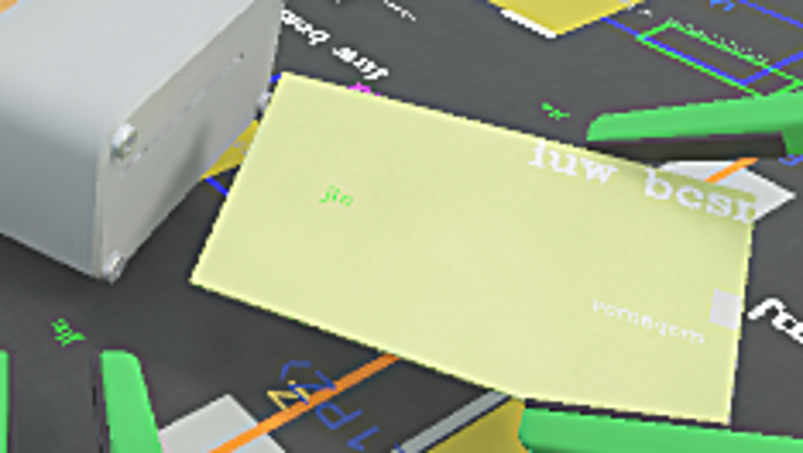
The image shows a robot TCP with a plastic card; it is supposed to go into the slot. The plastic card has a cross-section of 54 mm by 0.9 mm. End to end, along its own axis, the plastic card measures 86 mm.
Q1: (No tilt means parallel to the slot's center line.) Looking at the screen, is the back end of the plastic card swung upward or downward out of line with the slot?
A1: upward
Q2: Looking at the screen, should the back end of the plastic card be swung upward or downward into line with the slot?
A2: downward
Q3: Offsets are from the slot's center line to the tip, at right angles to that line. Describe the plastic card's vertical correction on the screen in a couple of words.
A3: Move it up
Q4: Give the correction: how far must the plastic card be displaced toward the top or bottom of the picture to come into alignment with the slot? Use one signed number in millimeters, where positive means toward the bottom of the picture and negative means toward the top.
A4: -7.9 mm
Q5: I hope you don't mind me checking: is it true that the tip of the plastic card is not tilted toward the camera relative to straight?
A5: No
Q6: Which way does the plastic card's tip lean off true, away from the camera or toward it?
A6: Toward
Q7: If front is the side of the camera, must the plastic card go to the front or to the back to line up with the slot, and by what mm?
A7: To the back, 7.4 mm.
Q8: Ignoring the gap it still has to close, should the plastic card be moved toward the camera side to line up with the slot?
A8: No
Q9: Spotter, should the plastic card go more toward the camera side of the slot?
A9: No
